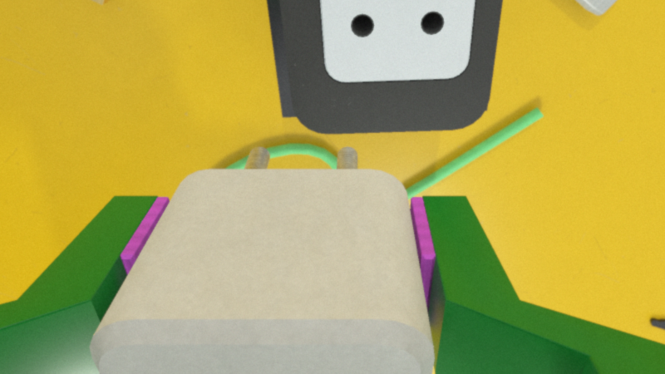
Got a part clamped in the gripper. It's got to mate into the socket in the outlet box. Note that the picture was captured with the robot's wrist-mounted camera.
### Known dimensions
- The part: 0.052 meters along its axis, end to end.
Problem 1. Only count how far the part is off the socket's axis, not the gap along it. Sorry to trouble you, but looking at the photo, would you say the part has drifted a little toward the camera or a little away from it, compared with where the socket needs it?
away
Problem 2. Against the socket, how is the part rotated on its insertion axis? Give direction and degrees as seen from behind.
Clockwise 2°
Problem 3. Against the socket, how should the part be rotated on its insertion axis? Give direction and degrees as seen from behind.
Anticlockwise 2°
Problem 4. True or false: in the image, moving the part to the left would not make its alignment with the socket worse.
False
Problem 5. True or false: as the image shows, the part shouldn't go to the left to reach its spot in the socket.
True
